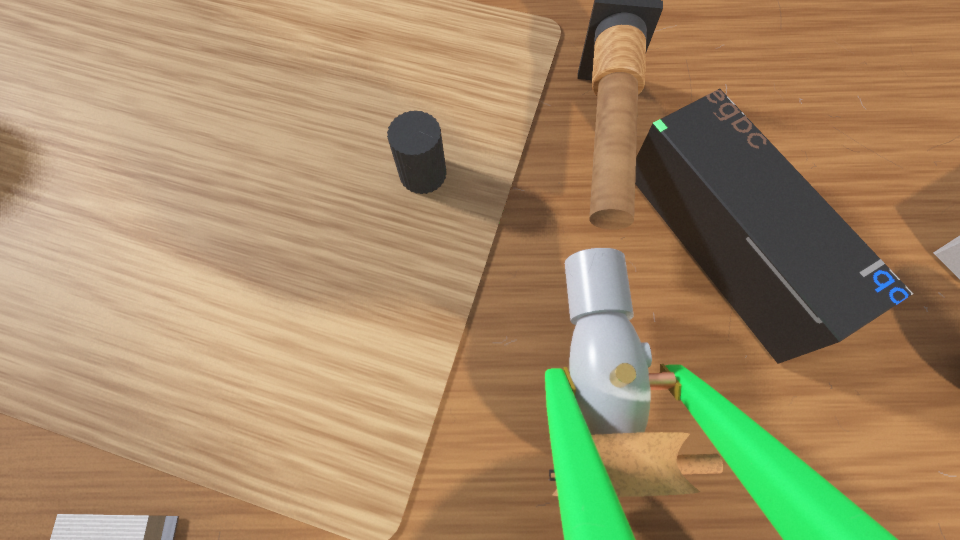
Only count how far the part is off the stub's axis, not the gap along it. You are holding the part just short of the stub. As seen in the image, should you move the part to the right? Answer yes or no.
Yes

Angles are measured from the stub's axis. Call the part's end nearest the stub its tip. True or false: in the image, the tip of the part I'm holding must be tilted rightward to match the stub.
True

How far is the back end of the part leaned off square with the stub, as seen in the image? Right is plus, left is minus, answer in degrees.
10°

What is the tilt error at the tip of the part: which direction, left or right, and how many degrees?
Left, 10°
